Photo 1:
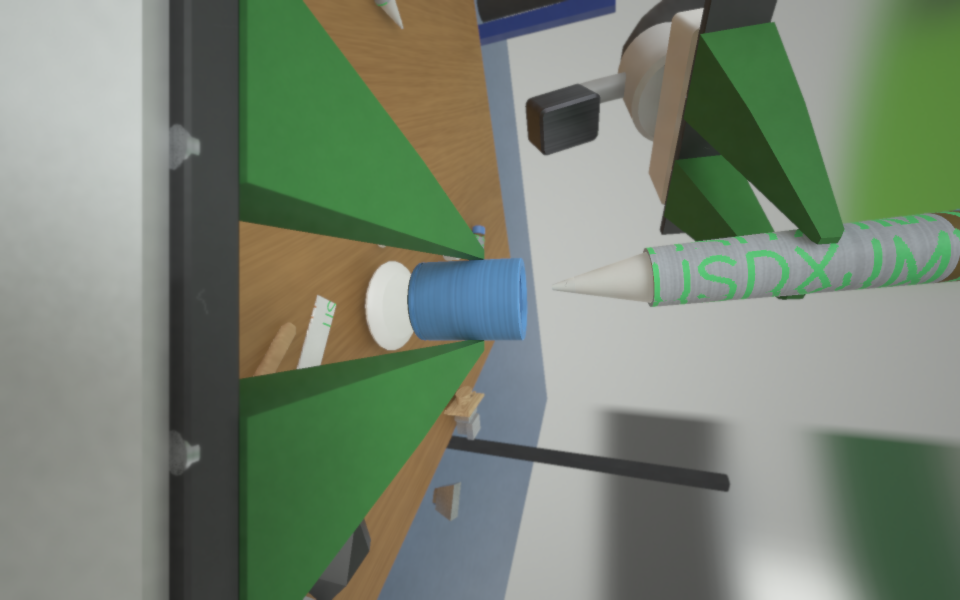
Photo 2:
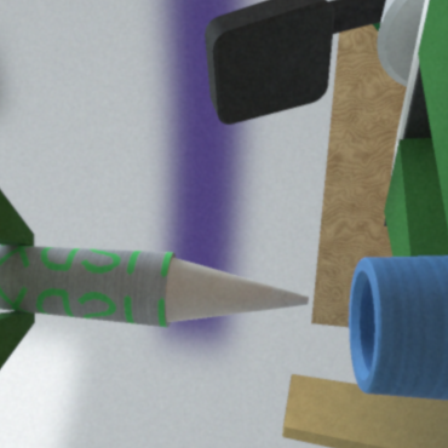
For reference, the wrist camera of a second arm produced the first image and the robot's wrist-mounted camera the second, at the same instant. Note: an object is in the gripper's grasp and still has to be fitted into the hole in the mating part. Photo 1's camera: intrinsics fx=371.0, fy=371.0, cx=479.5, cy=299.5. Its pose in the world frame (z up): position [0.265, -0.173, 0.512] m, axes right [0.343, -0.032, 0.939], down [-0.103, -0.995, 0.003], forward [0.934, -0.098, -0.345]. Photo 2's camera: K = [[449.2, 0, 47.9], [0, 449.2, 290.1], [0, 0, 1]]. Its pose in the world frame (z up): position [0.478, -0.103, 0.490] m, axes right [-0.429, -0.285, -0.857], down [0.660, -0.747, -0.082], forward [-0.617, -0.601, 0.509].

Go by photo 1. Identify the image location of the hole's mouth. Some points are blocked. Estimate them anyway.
(523, 299)
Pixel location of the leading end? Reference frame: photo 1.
(552, 287)
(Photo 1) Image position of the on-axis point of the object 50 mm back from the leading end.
(717, 270)
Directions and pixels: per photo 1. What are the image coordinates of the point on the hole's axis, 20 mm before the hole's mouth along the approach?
(581, 297)
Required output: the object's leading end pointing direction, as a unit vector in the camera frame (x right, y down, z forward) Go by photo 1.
[-0.96, 0.10, 0.25]
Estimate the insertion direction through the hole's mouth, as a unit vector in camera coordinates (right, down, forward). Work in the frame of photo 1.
[-0.98, 0.02, 0.22]
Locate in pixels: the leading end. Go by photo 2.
(307, 300)
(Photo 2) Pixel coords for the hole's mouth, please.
(361, 324)
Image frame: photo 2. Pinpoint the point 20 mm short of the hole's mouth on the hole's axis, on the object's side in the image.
(259, 321)
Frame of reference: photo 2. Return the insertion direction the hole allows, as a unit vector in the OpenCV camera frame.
[0.91, 0.00, -0.41]
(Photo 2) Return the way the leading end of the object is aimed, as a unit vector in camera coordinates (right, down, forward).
[0.92, 0.08, -0.39]
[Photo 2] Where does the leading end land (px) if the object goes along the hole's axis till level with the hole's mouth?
(362, 301)
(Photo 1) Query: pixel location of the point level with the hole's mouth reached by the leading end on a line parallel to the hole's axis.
(522, 288)
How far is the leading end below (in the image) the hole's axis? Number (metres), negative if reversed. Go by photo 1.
-0.0038
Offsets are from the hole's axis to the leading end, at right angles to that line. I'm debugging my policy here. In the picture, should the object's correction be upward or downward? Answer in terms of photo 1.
Downward
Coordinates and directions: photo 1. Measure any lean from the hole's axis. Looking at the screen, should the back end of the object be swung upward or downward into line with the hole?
downward
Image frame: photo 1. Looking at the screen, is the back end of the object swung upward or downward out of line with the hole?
upward
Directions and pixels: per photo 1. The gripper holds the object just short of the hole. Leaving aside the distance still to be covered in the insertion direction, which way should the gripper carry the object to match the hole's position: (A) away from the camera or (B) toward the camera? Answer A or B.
A
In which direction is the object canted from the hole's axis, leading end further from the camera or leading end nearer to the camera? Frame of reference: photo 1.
Further
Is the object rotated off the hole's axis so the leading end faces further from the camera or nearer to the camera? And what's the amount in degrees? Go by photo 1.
Further, 2°
